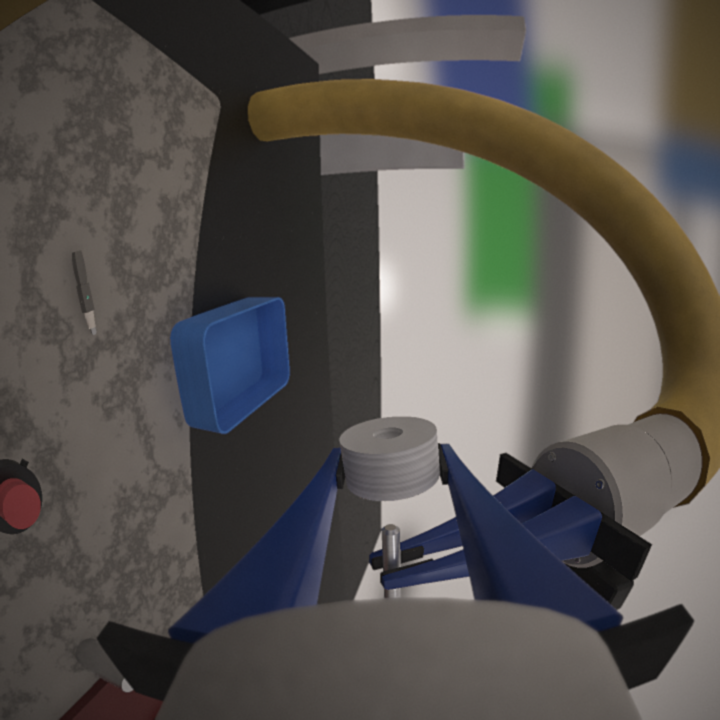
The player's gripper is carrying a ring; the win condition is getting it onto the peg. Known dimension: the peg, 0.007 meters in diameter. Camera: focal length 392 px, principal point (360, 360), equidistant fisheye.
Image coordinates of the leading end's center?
(393, 477)
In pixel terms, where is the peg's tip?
(390, 527)
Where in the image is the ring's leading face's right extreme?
(439, 471)
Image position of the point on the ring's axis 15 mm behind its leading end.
(388, 439)
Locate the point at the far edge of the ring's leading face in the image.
(392, 457)
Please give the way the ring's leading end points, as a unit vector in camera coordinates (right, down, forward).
[0.13, 0.98, 0.18]
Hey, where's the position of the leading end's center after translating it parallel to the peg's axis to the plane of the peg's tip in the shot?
(394, 521)
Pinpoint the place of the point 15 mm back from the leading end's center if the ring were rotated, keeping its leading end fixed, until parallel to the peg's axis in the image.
(391, 439)
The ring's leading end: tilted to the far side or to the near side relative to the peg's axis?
Near side
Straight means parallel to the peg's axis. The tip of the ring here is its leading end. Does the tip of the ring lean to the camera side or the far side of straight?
It leans to the camera side, by 2°.
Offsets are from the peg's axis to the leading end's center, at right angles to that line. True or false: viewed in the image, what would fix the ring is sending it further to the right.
False
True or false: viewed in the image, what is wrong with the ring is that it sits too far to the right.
True
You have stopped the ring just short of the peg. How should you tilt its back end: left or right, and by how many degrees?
Right, 4°
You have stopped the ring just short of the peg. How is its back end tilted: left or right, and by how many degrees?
Left, 4°
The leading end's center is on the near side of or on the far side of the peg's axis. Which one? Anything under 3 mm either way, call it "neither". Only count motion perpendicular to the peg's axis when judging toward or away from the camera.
Far side
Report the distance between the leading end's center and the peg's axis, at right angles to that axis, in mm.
4.1 mm
